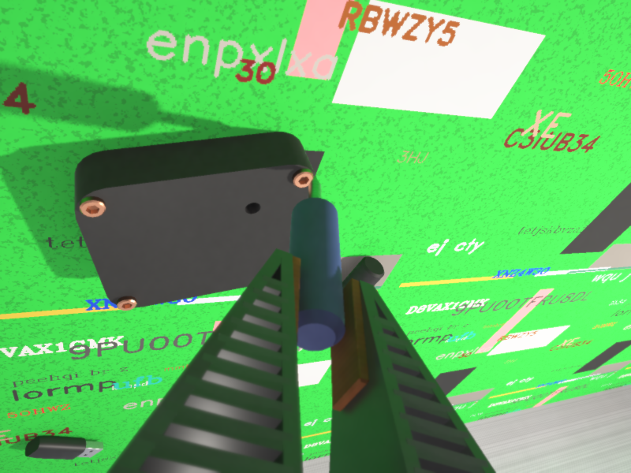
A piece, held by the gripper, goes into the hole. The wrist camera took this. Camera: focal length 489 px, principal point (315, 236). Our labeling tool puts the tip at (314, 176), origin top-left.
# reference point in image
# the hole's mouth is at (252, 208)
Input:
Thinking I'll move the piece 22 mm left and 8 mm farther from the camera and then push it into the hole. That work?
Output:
Not yet. Tilt the piece's back end 14 degrees right and 17 degrees farther from the camera, pivoting on its tip. Then make that move, and guide it straight in.
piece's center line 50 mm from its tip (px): (314, 292)
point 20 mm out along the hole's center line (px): (267, 256)
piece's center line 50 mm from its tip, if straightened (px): (375, 315)
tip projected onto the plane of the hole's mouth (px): (311, 169)
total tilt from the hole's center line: 22 degrees
